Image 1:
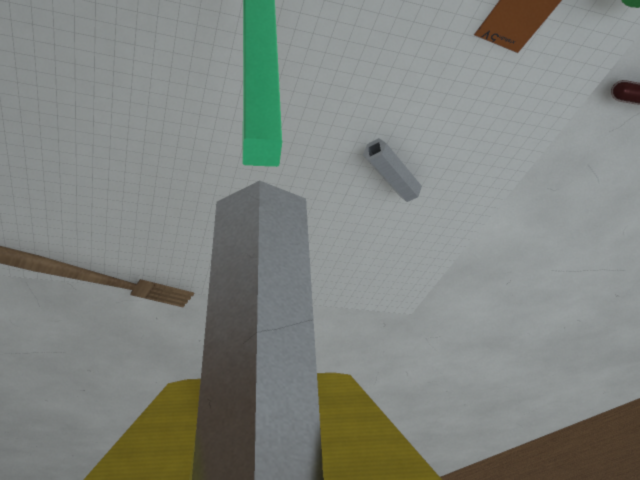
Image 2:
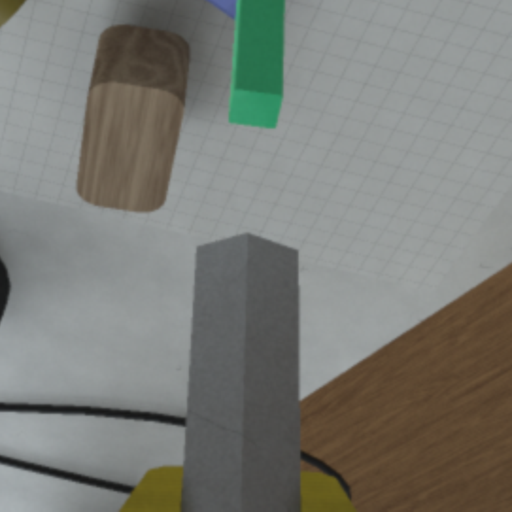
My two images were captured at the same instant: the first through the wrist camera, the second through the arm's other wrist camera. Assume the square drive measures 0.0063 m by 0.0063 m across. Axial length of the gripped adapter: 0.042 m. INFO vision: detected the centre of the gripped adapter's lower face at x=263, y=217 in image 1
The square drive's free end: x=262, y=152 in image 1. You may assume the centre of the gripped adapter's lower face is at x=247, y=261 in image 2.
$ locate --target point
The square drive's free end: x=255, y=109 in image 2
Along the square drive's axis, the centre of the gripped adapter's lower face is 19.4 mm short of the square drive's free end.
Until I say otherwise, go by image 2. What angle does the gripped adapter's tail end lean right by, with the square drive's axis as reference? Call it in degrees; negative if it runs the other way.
1
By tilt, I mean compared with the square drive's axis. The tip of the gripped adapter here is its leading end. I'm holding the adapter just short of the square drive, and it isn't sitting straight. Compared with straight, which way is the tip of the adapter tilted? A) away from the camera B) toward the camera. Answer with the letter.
B
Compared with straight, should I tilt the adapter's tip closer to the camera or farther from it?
Farther from the camera.
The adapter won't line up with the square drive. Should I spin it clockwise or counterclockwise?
Spin it 7° clockwise.
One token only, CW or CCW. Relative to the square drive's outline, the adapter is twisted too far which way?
CCW
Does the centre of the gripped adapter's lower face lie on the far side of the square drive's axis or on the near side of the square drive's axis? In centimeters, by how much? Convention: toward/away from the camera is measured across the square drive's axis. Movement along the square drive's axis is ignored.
Far side, 0.7 cm
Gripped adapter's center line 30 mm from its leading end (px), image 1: x=260, y=413
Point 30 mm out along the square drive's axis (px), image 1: x=265, y=306
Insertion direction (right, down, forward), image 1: [-0.07, -0.80, 0.60]
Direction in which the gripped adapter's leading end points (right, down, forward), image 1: [-0.06, -0.72, 0.69]
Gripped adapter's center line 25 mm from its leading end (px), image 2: x=241, y=465
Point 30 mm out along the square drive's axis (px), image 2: x=246, y=302
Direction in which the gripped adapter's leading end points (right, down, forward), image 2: [0.05, -0.76, 0.65]
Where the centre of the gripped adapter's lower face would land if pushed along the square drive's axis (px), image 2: x=252, y=144
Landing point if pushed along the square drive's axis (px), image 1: x=260, y=122
